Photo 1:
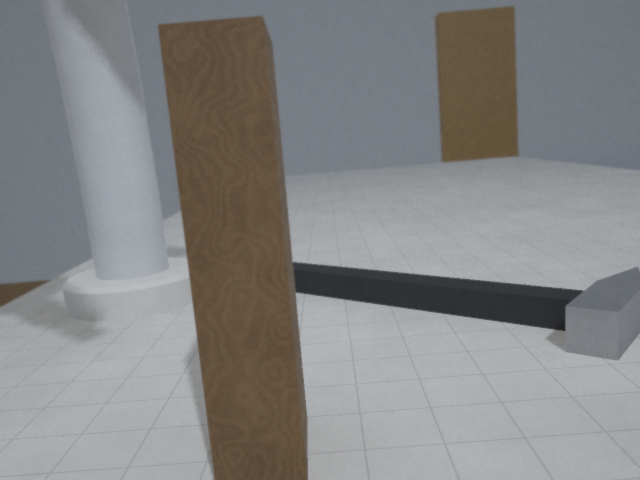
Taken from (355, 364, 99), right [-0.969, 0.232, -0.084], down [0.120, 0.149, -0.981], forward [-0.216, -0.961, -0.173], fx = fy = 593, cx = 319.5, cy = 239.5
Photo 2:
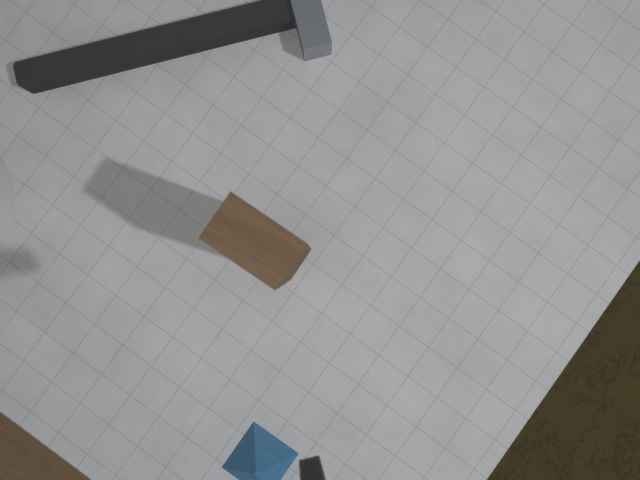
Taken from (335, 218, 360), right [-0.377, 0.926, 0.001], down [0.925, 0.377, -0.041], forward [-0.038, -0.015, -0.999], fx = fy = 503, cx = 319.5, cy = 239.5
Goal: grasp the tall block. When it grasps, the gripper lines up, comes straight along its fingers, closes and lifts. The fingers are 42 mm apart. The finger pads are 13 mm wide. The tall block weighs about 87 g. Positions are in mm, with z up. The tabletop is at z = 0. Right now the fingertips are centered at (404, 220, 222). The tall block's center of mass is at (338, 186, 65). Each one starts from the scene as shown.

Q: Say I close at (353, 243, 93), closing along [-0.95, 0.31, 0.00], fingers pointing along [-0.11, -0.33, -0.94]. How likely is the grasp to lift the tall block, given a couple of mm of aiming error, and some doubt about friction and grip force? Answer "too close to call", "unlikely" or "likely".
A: unlikely

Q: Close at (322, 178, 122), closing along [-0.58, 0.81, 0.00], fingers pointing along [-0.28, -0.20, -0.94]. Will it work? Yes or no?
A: No

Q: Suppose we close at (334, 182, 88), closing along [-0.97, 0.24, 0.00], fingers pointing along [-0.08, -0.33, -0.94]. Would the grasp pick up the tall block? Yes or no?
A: Yes

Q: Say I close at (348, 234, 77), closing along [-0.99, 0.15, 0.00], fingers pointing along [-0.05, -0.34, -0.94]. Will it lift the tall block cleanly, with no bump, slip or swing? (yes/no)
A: no
